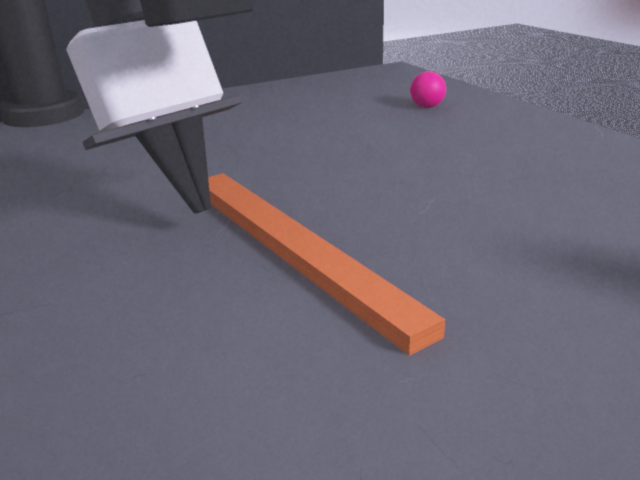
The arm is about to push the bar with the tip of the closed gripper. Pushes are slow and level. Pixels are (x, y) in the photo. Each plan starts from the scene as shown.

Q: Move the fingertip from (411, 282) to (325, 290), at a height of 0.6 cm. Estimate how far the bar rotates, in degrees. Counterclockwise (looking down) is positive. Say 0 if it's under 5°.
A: -15

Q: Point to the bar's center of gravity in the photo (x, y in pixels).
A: (294, 242)

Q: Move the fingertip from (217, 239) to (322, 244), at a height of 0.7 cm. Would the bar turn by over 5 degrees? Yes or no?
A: No

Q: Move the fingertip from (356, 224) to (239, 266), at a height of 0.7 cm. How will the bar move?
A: It slides, and turns clockwise by about 25° (seen from above).

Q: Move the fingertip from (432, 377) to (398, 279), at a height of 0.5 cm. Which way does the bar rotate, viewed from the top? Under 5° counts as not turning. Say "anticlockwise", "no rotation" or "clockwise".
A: anticlockwise

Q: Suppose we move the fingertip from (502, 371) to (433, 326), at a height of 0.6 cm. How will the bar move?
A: It slides along with almost no turn.

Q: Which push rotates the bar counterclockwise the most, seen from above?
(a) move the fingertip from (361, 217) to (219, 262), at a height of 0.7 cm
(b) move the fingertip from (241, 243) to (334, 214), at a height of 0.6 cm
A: (a)

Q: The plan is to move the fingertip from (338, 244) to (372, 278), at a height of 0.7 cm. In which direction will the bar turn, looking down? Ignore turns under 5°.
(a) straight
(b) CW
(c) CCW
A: a

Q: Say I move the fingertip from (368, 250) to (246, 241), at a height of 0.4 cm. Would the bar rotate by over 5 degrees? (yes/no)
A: no

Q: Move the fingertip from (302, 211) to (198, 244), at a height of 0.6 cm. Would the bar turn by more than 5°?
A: Yes.

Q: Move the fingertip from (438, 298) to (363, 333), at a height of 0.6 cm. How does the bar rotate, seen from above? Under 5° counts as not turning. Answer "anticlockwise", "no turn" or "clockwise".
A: clockwise

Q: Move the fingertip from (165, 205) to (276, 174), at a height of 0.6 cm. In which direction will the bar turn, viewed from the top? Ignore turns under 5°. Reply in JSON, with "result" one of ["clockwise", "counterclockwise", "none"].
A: {"result": "clockwise"}

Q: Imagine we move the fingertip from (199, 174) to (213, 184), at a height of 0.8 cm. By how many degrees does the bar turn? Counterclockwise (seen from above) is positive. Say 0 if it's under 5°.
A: 0
